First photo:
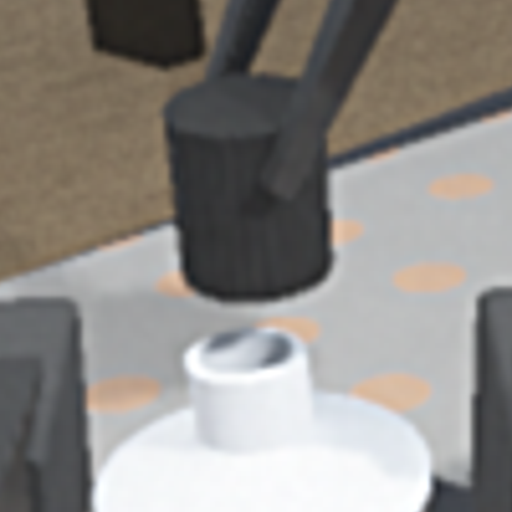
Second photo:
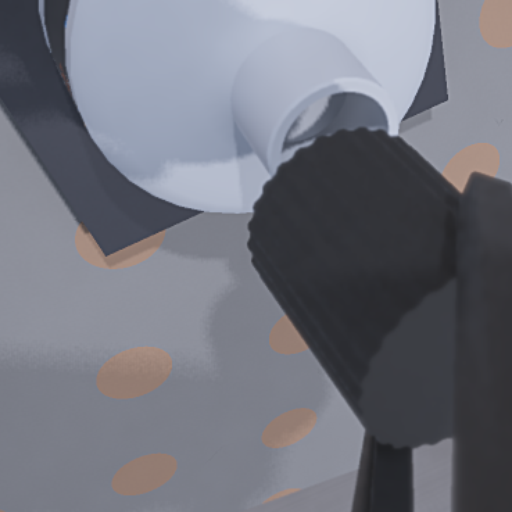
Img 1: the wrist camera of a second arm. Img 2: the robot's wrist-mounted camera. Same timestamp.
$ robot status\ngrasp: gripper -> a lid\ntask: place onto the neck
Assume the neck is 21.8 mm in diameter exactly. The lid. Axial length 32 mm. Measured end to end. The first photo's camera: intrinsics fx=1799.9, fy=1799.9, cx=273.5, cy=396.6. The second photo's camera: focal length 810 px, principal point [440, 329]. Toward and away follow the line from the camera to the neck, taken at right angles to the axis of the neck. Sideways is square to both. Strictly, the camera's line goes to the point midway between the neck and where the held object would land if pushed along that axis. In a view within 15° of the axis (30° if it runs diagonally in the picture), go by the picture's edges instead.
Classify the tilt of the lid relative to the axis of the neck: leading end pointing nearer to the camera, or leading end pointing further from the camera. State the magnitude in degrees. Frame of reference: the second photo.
4° further
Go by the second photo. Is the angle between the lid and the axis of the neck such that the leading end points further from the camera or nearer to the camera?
further
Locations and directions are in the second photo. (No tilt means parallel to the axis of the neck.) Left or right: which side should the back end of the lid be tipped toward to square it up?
Left
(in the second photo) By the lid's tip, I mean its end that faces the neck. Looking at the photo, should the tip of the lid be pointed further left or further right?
It should be pointed further right.
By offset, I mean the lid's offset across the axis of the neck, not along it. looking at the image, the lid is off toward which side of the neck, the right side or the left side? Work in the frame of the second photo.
the left side
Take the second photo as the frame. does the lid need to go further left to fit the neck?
no
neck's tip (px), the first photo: [244, 352]
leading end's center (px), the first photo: [257, 267]
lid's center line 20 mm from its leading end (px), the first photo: [248, 165]
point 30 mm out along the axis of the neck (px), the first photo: [224, 197]
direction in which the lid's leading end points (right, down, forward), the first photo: [0.07, 0.85, 0.53]
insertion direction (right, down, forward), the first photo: [0.11, 0.88, 0.45]
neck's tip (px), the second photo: [336, 144]
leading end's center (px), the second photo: [341, 218]
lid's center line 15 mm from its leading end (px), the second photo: [394, 280]
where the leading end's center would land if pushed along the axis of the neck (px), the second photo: [300, 160]
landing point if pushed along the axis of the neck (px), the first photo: [266, 339]
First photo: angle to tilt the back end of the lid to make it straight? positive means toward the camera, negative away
-5°
